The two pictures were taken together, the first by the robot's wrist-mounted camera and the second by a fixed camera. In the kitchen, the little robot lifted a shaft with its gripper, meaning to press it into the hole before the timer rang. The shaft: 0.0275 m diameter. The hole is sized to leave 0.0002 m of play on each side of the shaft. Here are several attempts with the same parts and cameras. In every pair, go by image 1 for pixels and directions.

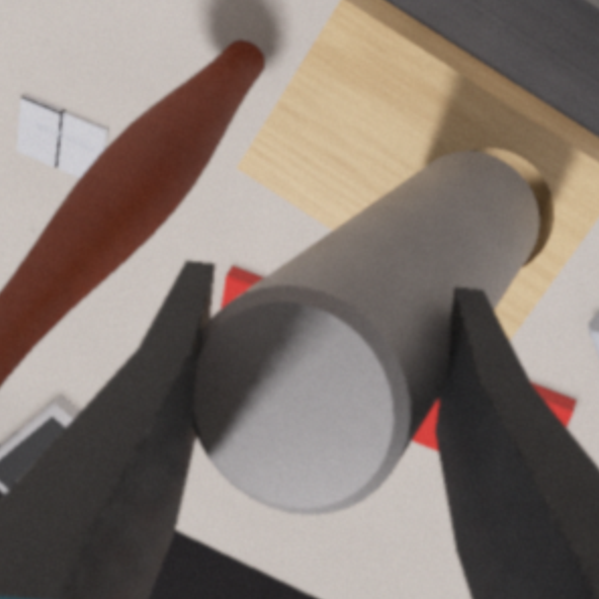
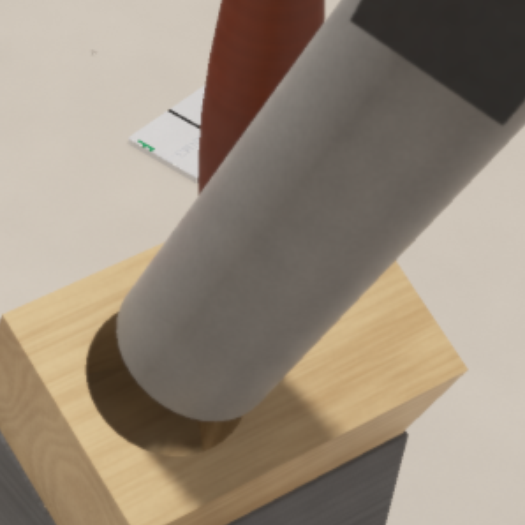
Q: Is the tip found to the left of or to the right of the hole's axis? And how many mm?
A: 2.9 mm left
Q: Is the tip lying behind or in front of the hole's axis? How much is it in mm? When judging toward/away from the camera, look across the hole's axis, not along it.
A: 0.7 mm in front
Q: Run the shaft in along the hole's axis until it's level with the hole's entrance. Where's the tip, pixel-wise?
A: (473, 208)
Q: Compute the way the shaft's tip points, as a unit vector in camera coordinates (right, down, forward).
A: [0.30, -0.11, 0.95]
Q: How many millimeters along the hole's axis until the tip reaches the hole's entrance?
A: 6.7 mm

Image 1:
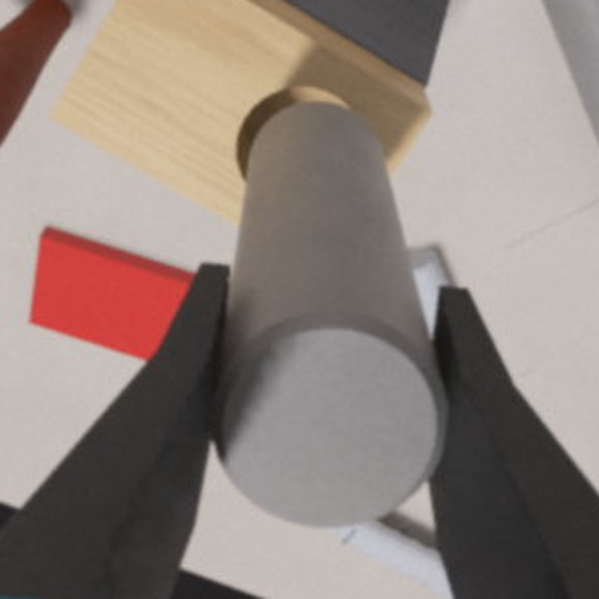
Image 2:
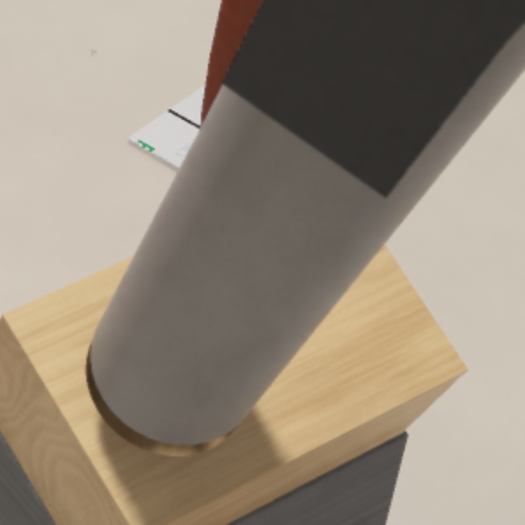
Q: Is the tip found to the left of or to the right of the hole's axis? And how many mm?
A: 3.4 mm right
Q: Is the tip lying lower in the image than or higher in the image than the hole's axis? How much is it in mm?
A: 0.4 mm lower
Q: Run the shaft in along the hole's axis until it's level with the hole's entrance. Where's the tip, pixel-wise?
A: (317, 152)
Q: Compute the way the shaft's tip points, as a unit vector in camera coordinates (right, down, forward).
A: [-0.03, -0.23, 0.97]
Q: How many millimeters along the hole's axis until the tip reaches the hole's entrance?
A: 9.5 mm

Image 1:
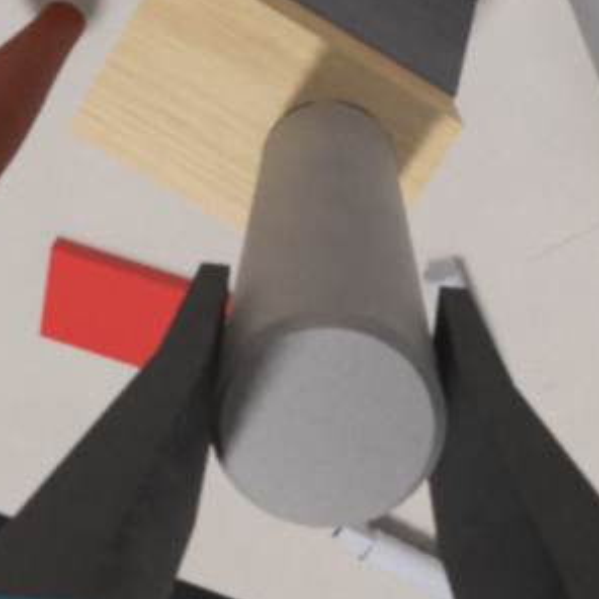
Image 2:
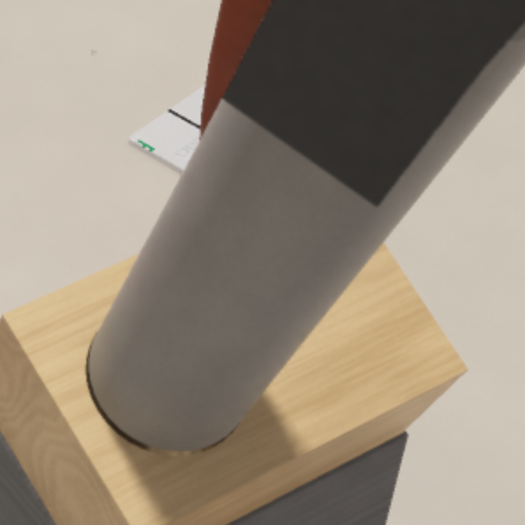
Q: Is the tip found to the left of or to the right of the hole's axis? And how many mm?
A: 0.0 mm
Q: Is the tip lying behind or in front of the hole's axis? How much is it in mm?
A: 0.0 mm
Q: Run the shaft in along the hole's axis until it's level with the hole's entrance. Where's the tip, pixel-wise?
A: (327, 165)
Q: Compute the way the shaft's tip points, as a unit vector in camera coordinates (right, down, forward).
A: [0.00, -0.23, 0.97]
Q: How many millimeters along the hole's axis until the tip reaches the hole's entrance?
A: 0.2 mm

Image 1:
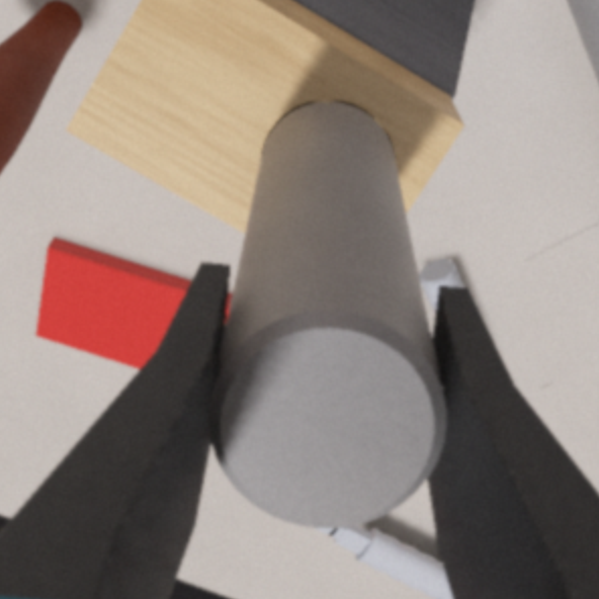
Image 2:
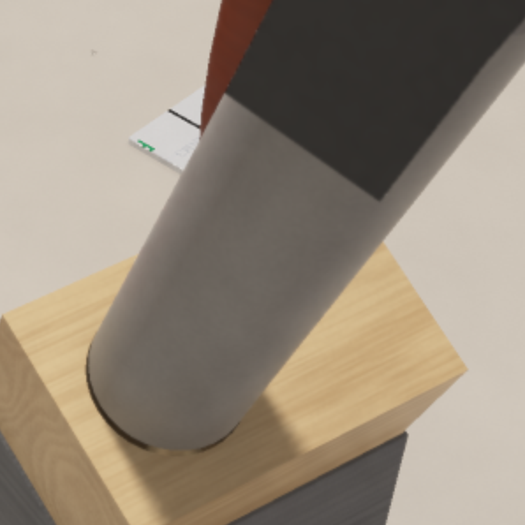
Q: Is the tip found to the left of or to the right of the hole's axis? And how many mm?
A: 0.0 mm
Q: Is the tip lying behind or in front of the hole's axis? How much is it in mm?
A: 0.1 mm behind
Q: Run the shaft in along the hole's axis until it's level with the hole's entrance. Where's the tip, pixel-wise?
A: (327, 165)
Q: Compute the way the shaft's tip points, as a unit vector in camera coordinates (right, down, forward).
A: [0.00, -0.23, 0.97]
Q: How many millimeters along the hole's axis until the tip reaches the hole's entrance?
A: 0.2 mm

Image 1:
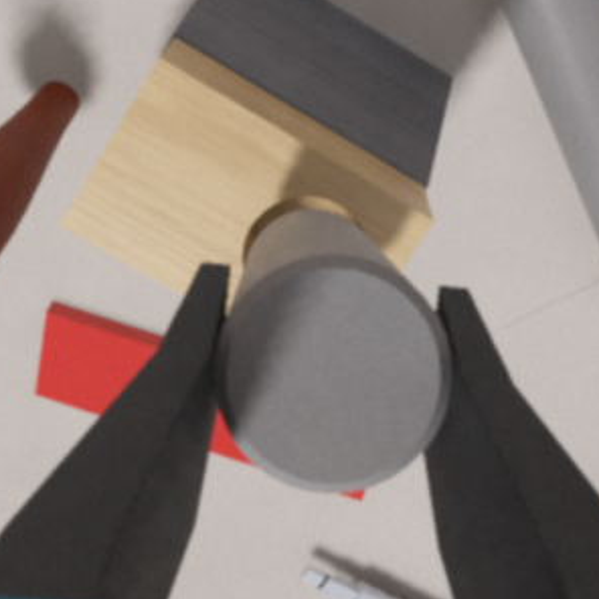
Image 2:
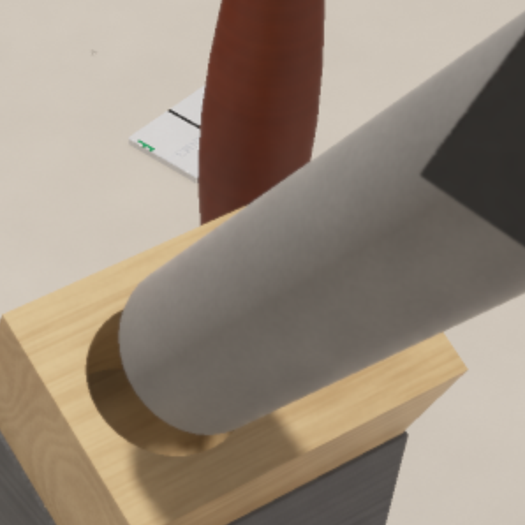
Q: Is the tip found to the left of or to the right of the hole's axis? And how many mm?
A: 1.5 mm right
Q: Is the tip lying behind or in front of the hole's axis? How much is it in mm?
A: 1.1 mm in front
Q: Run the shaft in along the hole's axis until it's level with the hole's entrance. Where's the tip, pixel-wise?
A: (313, 253)
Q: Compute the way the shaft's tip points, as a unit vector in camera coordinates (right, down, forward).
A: [-0.04, 0.03, 1.00]
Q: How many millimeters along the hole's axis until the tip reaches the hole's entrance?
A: 13.9 mm

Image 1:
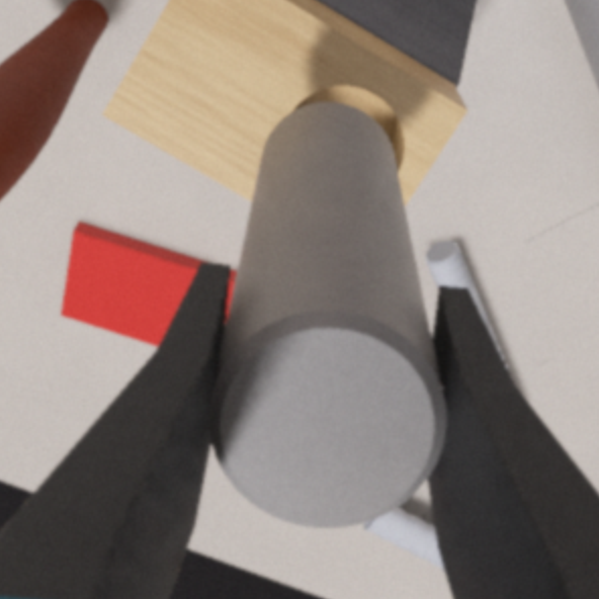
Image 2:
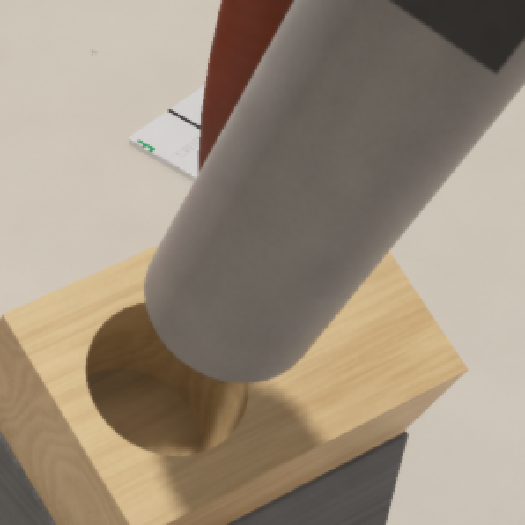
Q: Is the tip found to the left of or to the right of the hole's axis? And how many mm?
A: 3.3 mm left
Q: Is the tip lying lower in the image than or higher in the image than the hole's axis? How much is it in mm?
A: 1.9 mm higher
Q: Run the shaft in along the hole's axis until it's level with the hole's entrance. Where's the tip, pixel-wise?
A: (327, 138)
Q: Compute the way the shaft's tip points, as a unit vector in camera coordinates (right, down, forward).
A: [0.00, -0.23, 0.97]
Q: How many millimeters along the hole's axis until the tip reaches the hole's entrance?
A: 22.5 mm
